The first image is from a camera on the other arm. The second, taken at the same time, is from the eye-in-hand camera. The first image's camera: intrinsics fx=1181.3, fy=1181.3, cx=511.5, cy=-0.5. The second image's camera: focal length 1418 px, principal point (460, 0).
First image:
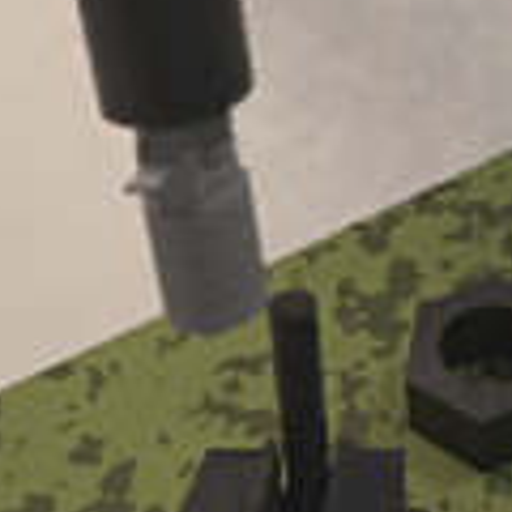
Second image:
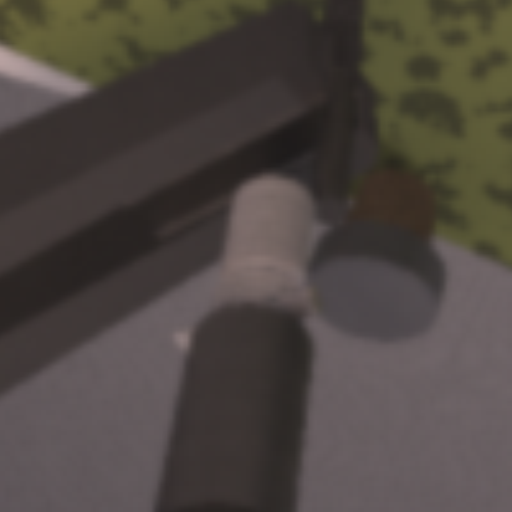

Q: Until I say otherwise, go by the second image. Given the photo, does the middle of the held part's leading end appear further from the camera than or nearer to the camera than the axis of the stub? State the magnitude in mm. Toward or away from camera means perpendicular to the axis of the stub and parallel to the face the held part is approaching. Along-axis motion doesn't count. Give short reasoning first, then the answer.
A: The second image: leading end at (274, 206), stub at (328, 212)
The first image: leading end at (217, 305), stub at (291, 303)
Let g be the gap along the axis, d the offset away from the second image's camera, and s the offset to the right in the second image
s ≈ -7.0 mm
In the second image it looks -0.3 mm out along the axis: 0.71 g + 0.7 d + 0.02 s = -0.3
In the first image it looks 0.9 mm out along the axis: 0.81 g - 0.46 d + 0.37 s = 0.9
Solving: g = 2.7 mm, d = -2.9 mm
=> Nearer, 2.9 mm
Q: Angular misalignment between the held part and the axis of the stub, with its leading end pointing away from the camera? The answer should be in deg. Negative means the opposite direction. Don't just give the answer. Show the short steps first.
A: Leading end at (274, 206)
30 mm back along its center line: (245, 389)
If it were straight, that would be at (250, 398)
The difference has a component of 7.9 px nearer to the camera
At about 5.7 px/mm, that's 7.9 / 5.7 = 1.4 mm
Its tail end leans asin(1.4 / 30) = 3° that way, so its leading end points further from the camera
=> 3
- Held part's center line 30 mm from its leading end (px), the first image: (166, 31)
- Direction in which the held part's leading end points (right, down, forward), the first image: [0.06, 0.93, 0.37]
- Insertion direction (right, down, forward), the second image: [-0.02, -0.60, 0.80]
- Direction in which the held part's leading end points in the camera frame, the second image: [0.00, -0.56, 0.83]
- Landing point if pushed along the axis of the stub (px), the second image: (276, 191)
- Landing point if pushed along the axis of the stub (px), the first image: (220, 326)
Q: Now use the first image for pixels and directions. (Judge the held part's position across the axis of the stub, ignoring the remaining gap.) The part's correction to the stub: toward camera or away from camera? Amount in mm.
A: Away from camera, 1.9 mm.
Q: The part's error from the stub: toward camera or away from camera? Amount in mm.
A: Toward camera, 1.9 mm.
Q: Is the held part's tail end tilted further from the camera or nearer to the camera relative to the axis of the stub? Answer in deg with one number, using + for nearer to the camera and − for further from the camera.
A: -1
